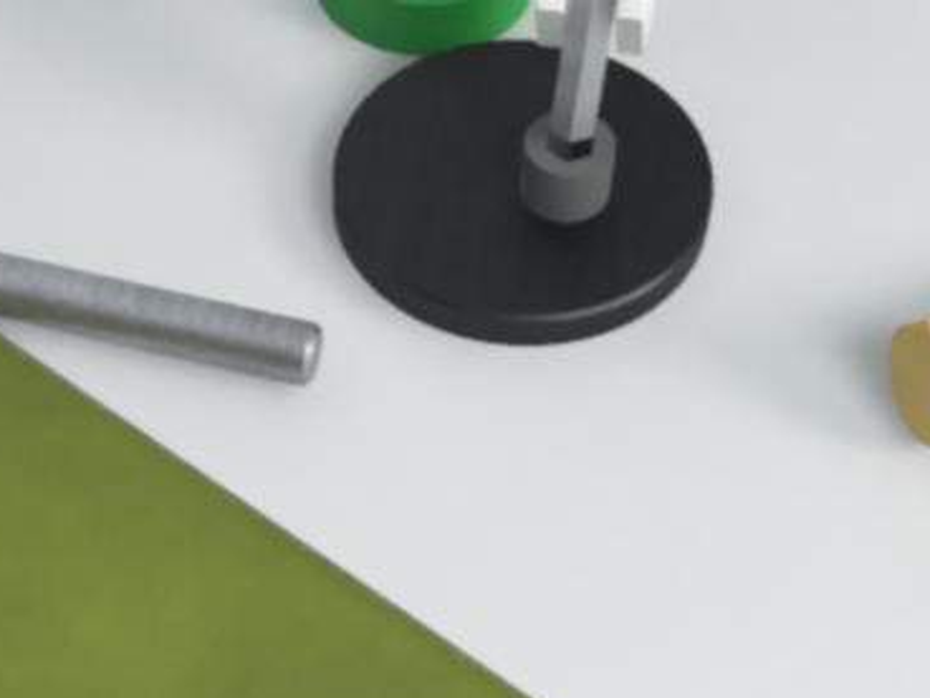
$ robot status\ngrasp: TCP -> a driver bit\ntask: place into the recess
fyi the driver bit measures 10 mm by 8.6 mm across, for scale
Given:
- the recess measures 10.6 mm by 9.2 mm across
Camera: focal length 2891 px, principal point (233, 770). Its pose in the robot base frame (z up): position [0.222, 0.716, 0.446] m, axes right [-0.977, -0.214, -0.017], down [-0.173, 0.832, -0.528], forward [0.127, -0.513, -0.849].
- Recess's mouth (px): (570, 143)
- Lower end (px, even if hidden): (572, 126)
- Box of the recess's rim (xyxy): [545, 124, 594, 161]
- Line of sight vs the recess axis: 44°
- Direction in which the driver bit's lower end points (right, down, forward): [-0.03, 0.56, 0.83]
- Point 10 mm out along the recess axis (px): (574, 106)

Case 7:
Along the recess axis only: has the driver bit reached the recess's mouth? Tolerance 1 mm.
No
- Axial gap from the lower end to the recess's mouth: 4.5 mm
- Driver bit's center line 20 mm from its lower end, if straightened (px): (581, 52)
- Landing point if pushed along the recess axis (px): (570, 143)

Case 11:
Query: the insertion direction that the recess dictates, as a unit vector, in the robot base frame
[0.00, 0.00, -1.00]

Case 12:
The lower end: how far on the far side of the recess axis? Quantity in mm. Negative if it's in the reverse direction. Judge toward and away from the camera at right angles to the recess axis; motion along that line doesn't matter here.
0.0

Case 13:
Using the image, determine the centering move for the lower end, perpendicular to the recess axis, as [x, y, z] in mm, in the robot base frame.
[0.1, 0.0, 0.0]

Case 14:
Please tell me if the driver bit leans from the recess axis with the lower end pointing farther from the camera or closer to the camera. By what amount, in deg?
2° closer

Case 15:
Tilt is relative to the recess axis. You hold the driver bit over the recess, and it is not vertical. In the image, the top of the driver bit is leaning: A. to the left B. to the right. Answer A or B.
B

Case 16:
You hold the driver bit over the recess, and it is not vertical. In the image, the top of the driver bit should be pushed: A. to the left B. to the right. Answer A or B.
A

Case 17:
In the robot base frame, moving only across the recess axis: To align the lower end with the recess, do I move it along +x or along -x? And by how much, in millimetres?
0.1 mm +x
